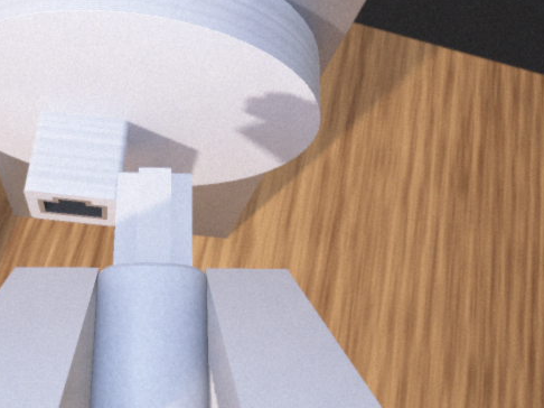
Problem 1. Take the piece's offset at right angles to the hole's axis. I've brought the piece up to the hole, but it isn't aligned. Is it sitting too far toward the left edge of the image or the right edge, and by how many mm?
The right edge, 14.1 mm
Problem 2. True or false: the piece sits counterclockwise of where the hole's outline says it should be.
True.
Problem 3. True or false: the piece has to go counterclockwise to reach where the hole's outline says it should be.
False.
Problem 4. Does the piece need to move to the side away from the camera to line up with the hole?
Yes
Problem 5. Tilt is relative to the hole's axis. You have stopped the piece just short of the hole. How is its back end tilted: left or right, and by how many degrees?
Right, 4°
